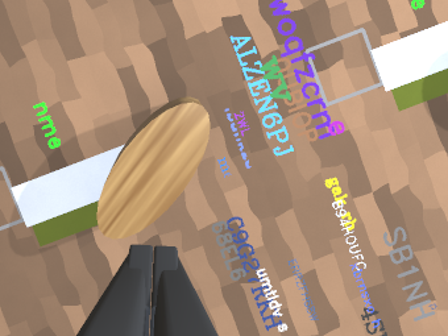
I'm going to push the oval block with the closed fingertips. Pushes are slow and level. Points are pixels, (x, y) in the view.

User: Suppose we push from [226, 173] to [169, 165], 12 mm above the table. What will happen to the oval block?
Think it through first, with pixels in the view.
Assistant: In the view, it goes mostly left.
The center of mass is at [153, 164].
The push's line passes through the center of mass.
Pushing left, through the center of mass, slides it with almost no turn.
Answer: It slides along with almost no turn.
